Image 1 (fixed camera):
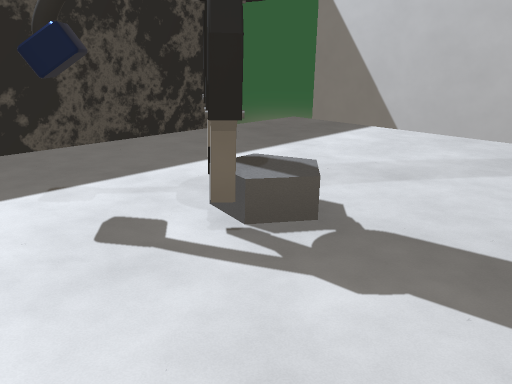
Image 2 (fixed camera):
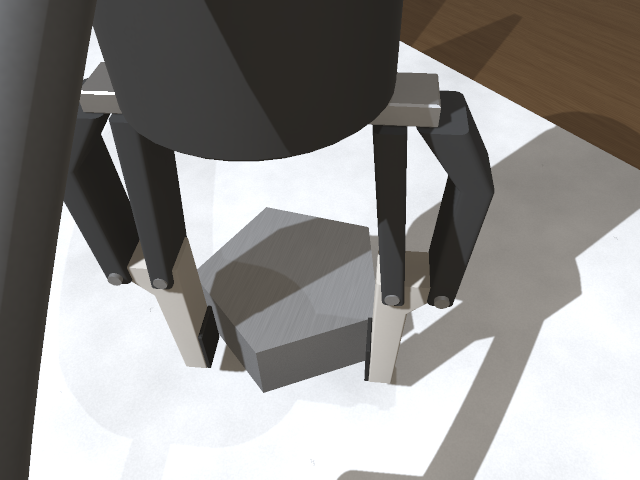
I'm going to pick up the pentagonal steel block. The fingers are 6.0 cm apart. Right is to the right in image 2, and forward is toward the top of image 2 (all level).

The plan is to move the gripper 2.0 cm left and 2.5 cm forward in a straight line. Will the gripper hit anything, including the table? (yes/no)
yes
